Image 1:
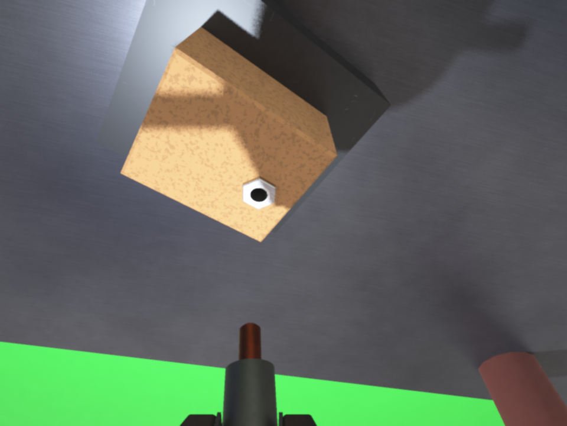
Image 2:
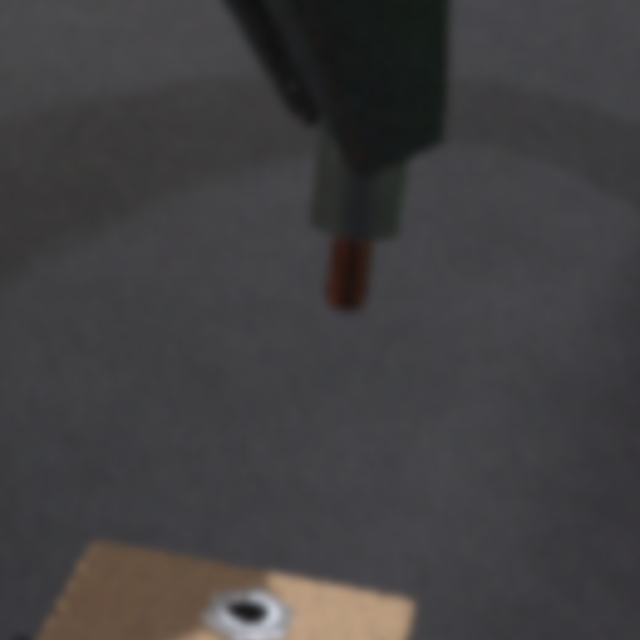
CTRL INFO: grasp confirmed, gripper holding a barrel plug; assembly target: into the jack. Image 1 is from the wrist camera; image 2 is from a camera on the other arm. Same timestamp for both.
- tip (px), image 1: (250, 326)
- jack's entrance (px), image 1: (258, 195)
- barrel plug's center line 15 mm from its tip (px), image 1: (250, 387)
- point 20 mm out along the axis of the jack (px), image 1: (254, 232)
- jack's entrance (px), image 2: (248, 612)
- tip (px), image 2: (344, 307)
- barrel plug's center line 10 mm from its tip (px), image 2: (353, 233)
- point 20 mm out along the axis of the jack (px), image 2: (259, 489)
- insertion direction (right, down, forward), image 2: [-0.08, 0.79, 0.61]
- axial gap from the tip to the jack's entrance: 46 mm
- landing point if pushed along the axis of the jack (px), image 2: (312, 601)
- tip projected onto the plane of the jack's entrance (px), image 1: (260, 216)

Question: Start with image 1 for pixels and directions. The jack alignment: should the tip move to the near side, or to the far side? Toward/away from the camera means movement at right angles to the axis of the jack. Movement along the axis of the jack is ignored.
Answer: near side

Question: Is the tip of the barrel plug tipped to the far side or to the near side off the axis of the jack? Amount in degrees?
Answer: 3° to the near side

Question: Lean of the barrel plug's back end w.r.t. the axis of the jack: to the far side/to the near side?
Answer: far side

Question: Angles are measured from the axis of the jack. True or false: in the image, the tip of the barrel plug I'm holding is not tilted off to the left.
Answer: False

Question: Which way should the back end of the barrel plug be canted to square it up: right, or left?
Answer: It should be canted left.

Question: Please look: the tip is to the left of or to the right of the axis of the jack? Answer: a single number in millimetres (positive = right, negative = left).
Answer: 1
